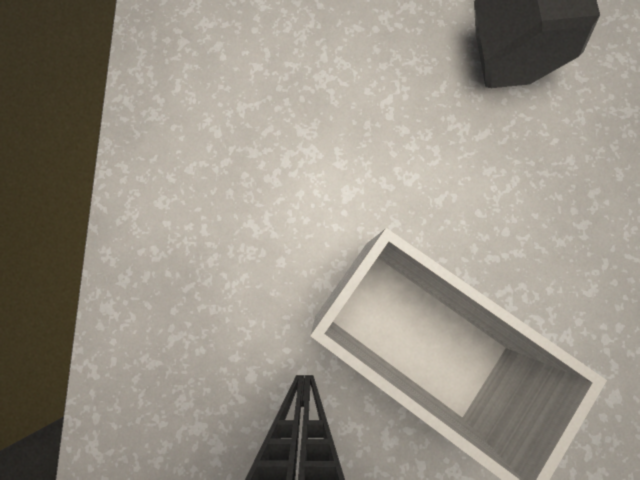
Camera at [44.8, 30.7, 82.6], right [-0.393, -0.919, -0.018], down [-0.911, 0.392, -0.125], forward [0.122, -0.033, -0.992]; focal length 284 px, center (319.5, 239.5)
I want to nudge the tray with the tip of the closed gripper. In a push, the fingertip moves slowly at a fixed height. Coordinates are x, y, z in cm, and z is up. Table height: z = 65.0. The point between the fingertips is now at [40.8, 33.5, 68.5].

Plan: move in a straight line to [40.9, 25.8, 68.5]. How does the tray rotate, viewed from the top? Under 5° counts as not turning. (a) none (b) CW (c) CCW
b

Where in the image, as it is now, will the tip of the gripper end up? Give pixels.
[449, 310]

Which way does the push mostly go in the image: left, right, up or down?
right

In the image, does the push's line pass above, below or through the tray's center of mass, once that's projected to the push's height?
Above it
